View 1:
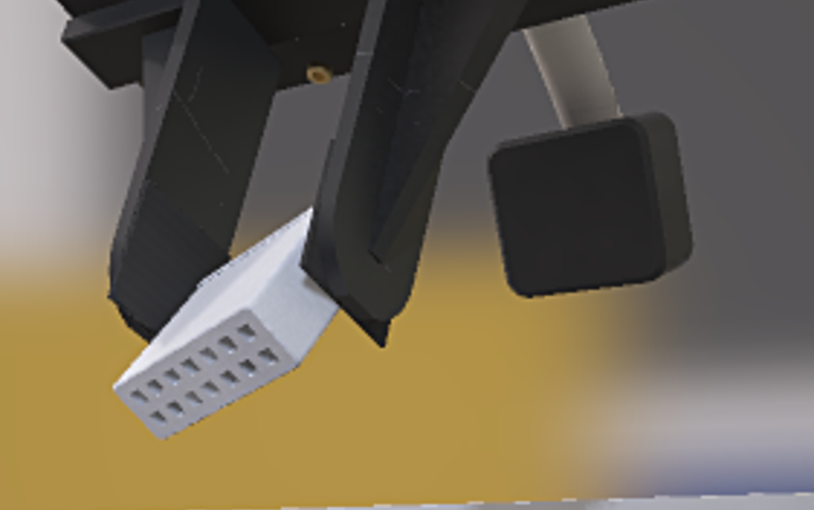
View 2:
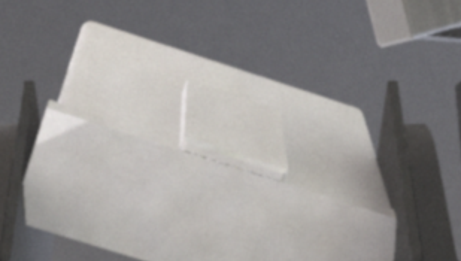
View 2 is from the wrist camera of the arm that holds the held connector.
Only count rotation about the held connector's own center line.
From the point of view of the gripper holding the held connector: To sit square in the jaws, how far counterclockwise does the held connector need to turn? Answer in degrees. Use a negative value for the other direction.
19

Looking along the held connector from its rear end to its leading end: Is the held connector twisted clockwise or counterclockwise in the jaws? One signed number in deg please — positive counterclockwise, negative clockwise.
-19

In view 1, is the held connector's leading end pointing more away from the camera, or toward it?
toward
